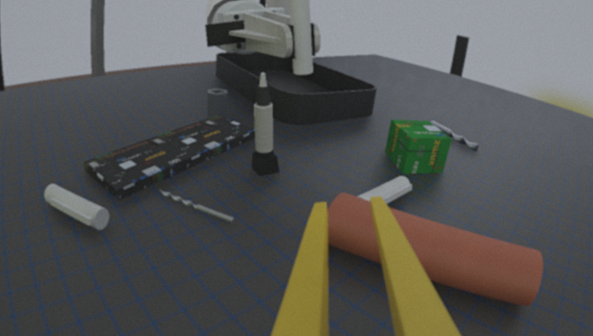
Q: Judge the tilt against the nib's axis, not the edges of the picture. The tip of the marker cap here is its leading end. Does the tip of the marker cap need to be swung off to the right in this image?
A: No.

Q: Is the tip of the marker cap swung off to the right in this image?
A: Yes.

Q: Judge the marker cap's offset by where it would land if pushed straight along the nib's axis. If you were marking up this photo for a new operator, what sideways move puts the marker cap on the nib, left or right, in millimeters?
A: Left, 24.5 mm

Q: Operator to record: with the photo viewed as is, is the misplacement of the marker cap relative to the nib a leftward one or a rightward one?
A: Rightward
